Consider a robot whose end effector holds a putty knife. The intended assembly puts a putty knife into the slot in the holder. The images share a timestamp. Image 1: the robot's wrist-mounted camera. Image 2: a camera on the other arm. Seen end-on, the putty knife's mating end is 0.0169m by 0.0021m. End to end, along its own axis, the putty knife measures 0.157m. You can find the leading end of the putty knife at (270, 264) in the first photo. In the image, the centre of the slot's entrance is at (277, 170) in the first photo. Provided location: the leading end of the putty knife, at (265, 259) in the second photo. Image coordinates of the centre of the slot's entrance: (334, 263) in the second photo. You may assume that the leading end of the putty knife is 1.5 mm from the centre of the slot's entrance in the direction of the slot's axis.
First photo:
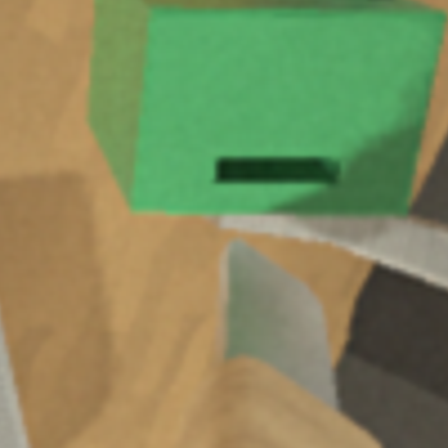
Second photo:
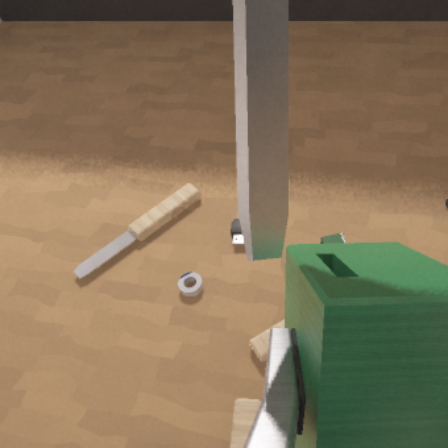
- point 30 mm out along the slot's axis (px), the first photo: (325, 220)
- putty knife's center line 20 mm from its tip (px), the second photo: (264, 145)
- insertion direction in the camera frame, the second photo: [0.01, 0.93, 0.38]
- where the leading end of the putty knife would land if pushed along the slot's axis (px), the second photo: (265, 266)
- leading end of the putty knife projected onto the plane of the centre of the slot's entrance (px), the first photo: (268, 262)
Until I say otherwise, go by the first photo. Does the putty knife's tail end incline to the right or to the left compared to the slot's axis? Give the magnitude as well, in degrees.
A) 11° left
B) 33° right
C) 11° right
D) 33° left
A
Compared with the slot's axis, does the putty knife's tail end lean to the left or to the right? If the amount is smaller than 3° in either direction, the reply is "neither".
left
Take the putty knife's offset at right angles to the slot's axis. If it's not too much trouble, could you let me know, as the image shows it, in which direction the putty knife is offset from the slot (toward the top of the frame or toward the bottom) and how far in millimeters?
Toward the bottom of the frame, 13.4 mm
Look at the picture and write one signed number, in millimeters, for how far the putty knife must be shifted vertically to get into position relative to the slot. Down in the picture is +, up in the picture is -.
-13.4 mm
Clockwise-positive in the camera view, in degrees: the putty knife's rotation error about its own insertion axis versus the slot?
30°
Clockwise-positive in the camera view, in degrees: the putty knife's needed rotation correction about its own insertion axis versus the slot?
-30°
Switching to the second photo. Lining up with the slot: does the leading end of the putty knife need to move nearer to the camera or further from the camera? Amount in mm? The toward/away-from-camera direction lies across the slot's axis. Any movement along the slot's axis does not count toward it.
3.1 mm further
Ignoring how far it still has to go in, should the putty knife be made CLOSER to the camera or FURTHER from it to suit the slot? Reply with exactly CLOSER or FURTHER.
FURTHER
